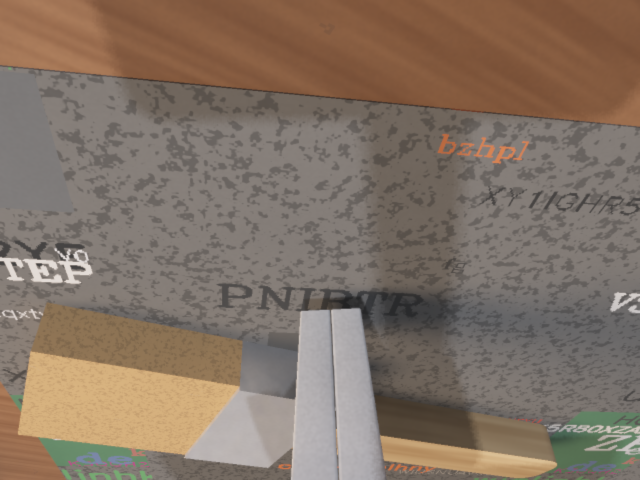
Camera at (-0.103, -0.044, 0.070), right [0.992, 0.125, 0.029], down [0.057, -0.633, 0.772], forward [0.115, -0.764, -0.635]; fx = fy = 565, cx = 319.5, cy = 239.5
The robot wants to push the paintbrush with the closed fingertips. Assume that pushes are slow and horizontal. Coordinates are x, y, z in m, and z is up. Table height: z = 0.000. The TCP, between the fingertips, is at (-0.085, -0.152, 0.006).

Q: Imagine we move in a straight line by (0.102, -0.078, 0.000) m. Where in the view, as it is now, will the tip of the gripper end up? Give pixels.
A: (589, 455)

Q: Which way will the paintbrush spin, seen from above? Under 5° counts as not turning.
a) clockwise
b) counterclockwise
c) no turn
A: c
